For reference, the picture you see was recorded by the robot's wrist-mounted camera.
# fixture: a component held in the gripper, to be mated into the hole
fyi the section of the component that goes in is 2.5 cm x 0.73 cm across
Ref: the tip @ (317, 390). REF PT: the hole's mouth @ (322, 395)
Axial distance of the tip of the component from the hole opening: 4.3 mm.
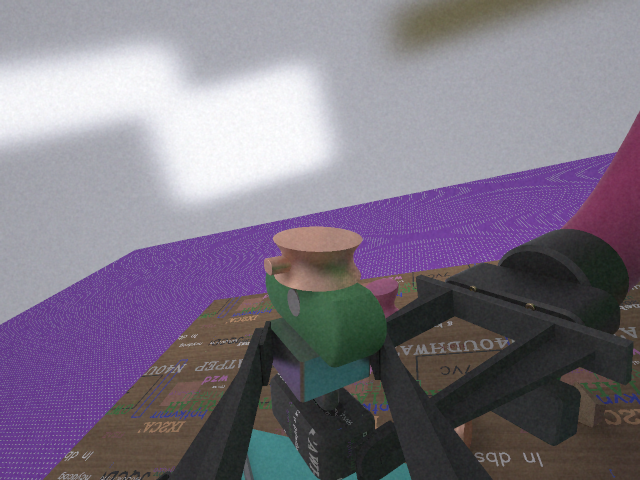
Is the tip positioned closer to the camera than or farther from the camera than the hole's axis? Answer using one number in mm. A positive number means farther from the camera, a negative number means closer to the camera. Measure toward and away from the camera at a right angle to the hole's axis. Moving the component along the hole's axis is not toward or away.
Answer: -2.9

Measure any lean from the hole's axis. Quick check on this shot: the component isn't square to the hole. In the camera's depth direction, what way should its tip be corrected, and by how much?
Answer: Toward the camera, 5°

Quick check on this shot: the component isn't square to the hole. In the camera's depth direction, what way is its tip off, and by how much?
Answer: Away from the camera, 5°

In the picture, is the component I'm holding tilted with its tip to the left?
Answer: Yes

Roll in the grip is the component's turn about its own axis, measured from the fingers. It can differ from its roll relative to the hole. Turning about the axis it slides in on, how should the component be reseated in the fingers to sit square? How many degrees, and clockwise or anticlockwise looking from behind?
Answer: 28 degrees clockwise

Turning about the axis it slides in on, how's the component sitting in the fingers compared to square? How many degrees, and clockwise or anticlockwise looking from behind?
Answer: 28 degrees anticlockwise

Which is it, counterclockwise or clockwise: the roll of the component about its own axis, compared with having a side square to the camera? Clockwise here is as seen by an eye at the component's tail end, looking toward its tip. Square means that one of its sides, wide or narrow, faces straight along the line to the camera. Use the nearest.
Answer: counterclockwise
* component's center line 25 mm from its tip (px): (317, 334)
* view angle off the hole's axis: 55°
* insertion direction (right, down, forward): [0.05, 0.98, 0.20]
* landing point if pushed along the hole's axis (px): (317, 400)
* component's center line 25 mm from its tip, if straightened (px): (314, 331)
